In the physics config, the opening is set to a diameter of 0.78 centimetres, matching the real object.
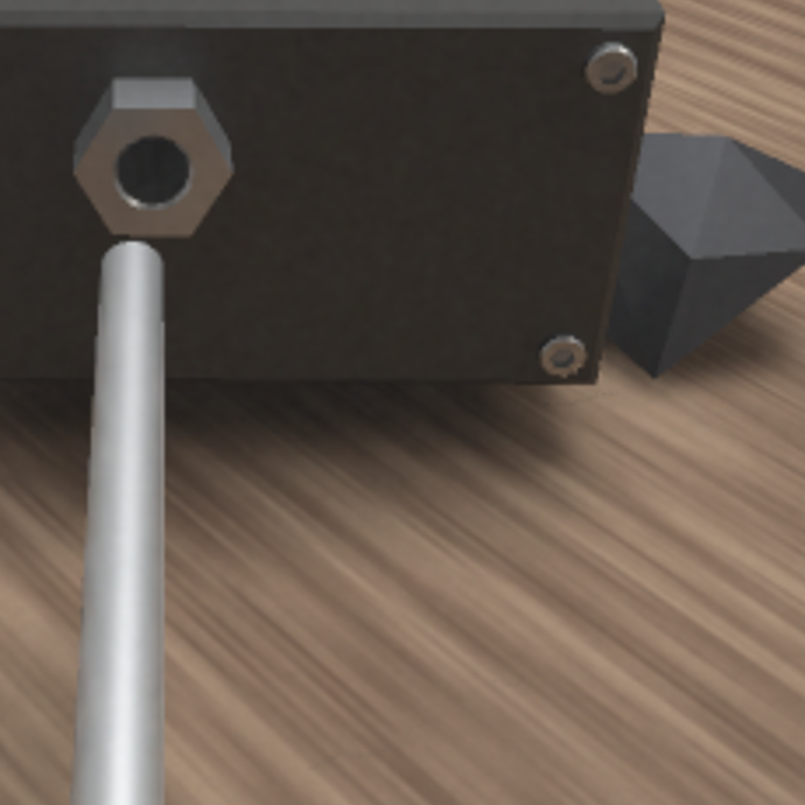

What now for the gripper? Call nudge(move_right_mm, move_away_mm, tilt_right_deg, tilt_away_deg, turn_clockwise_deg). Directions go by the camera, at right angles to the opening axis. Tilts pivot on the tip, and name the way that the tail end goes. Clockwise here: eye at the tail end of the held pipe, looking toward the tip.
nudge(2.2, -1.1, 1, 0, 0)
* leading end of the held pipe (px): [132, 269]
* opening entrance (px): [152, 173]
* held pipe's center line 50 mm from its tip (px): [123, 581]
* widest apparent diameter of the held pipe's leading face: 62 px
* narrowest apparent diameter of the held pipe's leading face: 55 px
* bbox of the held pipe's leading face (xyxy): [101, 241, 163, 297]
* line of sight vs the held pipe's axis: 28°
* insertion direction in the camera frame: [0.01, -0.59, 0.81]
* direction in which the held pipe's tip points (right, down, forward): [0.02, -0.59, 0.81]
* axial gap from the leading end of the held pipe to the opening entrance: 20 mm
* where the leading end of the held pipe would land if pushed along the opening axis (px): [132, 182]
